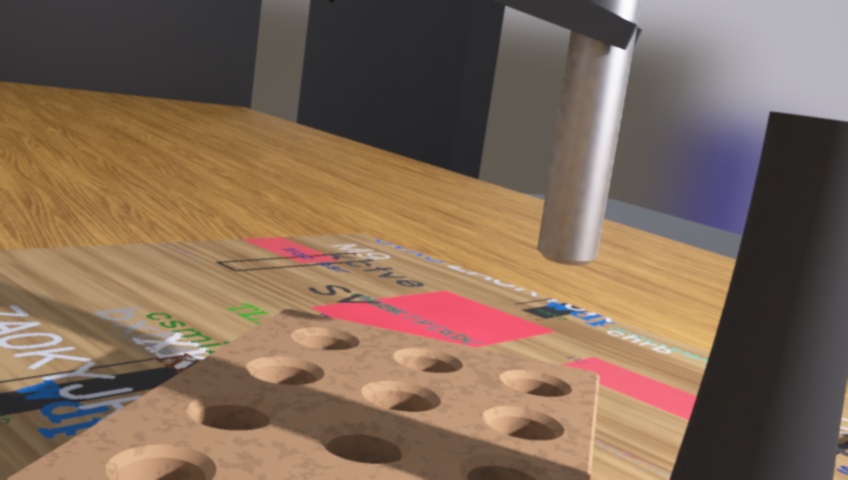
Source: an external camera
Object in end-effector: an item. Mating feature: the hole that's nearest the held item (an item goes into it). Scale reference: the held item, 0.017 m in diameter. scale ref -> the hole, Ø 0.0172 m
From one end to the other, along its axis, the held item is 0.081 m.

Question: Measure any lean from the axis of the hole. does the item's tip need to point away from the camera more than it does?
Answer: no

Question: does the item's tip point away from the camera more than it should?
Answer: yes

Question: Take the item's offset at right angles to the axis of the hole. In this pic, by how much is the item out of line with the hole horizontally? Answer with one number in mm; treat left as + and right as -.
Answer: -2.3 mm

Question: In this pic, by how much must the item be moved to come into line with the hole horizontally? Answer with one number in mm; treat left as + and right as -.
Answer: +2.3 mm

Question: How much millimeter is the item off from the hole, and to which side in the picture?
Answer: 2.3 mm to the right
